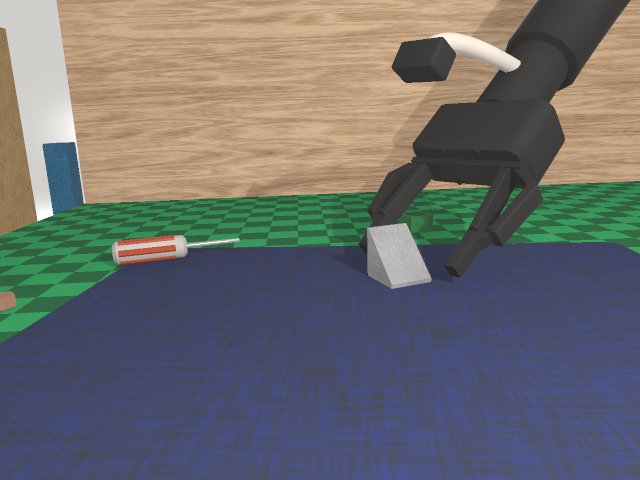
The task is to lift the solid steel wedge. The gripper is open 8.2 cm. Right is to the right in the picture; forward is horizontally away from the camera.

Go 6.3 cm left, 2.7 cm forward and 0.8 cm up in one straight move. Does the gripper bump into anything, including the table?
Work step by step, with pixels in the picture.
Path of the gripper's tip: (404, 259) to (323, 243)
Height above the table: 1.1 cm to 1.9 cm
After 2.1 cm, a finger hits the solid steel wedge at (422, 269).
Answer: Yes.
